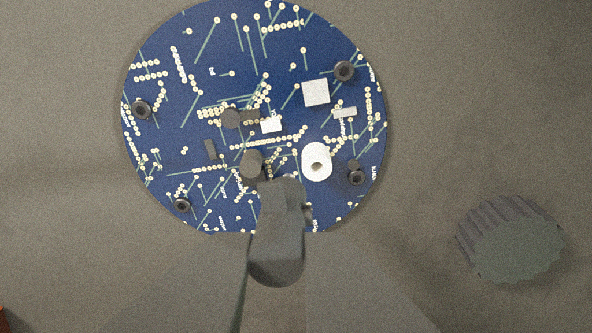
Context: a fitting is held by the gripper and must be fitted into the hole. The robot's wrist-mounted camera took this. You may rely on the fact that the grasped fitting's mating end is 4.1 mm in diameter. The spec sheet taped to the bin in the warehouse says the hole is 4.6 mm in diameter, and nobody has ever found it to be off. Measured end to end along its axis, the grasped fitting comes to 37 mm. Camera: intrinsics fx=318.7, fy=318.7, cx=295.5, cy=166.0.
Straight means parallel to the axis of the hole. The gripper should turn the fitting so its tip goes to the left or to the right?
So the tip goes to the left.
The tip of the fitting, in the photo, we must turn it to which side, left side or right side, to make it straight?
left
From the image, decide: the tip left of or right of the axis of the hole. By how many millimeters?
9.2 mm left
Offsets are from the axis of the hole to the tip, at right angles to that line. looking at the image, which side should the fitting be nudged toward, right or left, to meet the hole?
right
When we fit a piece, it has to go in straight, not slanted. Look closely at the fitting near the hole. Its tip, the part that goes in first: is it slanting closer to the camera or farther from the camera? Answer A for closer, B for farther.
B
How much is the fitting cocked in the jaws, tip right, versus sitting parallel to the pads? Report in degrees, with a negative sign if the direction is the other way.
3
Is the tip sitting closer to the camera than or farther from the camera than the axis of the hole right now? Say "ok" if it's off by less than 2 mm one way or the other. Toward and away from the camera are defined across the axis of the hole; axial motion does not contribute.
closer
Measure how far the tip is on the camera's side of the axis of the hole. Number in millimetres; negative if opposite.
2.8
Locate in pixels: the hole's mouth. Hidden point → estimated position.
(317, 168)
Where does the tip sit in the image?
(288, 179)
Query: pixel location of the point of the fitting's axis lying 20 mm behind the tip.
(282, 216)
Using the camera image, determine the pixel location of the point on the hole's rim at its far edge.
(317, 173)
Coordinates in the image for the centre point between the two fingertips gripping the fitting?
(278, 239)
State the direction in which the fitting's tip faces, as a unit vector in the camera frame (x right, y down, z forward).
[0.05, -0.43, 0.90]
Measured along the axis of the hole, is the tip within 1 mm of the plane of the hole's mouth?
no
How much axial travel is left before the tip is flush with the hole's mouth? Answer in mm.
12.1 mm
